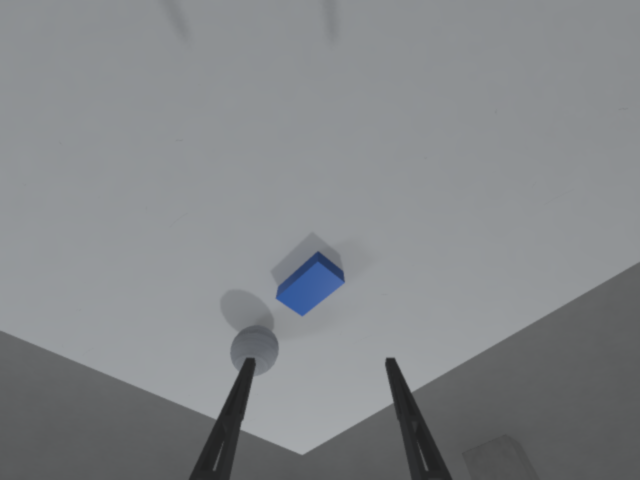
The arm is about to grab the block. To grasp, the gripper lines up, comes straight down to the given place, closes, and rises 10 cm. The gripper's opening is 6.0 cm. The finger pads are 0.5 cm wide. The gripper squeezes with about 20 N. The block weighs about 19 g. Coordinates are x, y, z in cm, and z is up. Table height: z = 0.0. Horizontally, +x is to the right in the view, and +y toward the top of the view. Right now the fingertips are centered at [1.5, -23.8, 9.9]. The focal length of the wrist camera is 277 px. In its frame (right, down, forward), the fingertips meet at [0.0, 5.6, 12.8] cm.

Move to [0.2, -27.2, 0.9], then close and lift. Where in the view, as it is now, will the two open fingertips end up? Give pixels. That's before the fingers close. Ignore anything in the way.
[266, 290] and [341, 290]

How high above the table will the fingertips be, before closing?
0.9 cm

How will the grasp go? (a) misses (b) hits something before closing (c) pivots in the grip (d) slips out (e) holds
e
